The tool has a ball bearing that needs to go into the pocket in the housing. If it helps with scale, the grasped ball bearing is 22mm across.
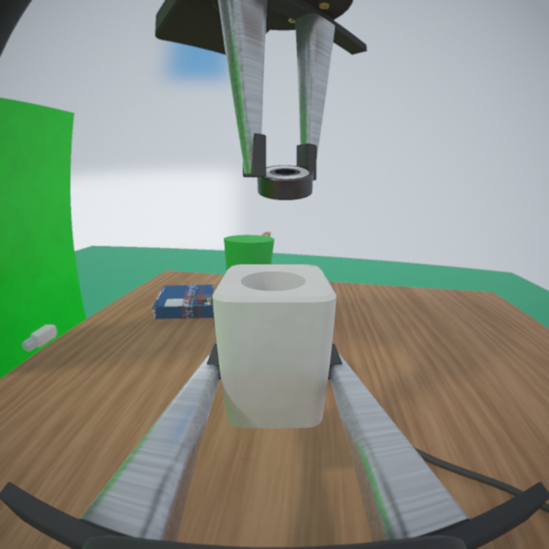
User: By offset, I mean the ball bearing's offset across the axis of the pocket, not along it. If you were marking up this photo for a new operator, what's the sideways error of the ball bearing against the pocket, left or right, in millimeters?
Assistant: Right, 4 mm
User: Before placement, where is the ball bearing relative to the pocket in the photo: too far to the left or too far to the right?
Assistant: It's too far to the right.
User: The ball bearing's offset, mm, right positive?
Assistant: 4 mm
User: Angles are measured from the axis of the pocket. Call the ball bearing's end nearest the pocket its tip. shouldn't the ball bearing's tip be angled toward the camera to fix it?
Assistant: yes
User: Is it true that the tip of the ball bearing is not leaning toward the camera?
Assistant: Yes
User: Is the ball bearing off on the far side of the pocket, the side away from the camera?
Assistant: Yes
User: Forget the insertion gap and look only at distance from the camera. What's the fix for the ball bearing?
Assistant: Move it toward the camera.
